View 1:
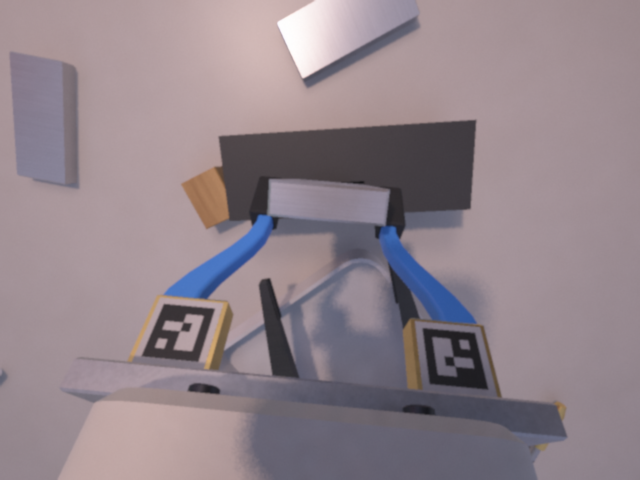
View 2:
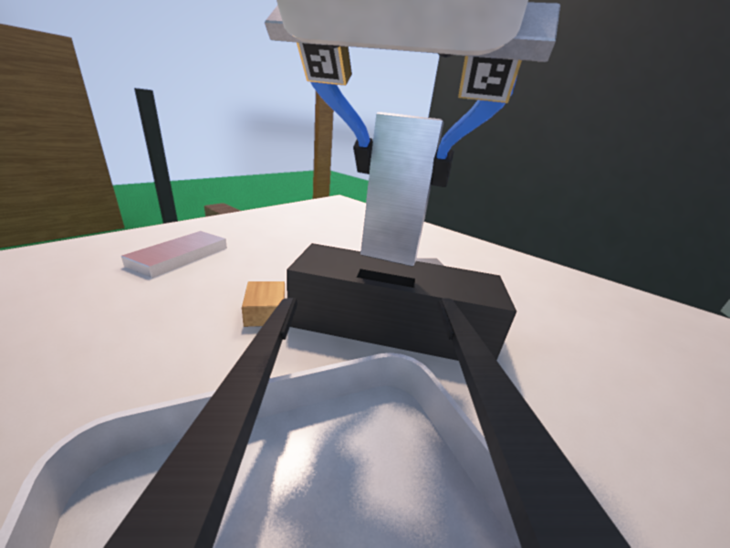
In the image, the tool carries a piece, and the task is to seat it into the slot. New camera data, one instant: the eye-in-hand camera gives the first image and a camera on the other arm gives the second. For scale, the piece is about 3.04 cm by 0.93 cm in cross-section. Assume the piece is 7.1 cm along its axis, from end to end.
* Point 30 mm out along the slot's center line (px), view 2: (394, 227)

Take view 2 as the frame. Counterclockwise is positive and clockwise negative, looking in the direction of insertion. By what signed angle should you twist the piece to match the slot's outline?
+8°
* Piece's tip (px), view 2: (388, 258)
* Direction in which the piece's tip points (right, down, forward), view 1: [0.04, -0.19, 0.98]
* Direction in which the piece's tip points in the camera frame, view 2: [-0.12, 0.89, 0.43]

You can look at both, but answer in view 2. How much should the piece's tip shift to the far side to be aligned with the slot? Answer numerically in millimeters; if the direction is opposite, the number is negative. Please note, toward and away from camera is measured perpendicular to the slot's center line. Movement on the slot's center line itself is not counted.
-2.5

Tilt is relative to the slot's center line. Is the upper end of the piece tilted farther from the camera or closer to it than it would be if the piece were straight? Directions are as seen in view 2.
farther

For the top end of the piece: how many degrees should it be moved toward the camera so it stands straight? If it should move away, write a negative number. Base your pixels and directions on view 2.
+3°
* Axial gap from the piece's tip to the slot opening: 11.0 mm
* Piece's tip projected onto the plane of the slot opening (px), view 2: (385, 275)
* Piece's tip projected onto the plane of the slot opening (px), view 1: (330, 189)
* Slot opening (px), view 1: (332, 194)
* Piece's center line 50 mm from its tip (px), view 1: (328, 198)
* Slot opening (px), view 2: (386, 277)

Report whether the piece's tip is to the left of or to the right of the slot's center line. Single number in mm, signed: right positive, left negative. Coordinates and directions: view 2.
-0.7
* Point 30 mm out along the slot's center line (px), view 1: (332, 201)
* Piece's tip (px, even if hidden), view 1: (330, 191)
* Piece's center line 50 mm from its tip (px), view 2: (402, 164)
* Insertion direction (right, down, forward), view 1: [0.04, -0.25, 0.97]
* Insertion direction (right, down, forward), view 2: [-0.11, 0.87, 0.48]

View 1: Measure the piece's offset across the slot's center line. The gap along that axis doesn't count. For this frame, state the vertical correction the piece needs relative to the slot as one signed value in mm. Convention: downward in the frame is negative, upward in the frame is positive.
-2.4 mm
